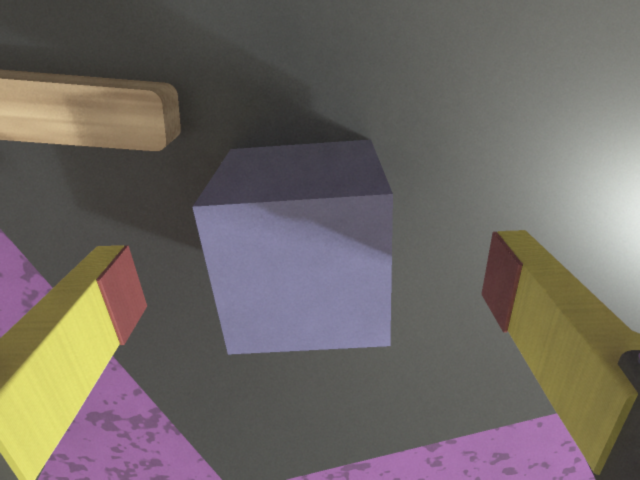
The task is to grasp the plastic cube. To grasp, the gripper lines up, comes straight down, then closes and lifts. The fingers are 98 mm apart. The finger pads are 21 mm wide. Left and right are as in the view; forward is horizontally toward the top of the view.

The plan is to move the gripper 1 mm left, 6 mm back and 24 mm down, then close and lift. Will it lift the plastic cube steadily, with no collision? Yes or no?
Yes
